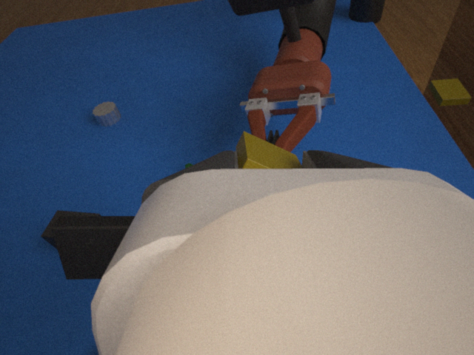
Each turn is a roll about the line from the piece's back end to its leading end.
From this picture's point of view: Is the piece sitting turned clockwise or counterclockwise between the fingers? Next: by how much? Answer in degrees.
Clockwise, 25°
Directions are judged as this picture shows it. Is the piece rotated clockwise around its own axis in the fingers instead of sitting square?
Yes
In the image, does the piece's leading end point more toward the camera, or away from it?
Away
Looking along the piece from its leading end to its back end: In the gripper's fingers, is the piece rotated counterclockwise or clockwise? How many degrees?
Counterclockwise, 25°
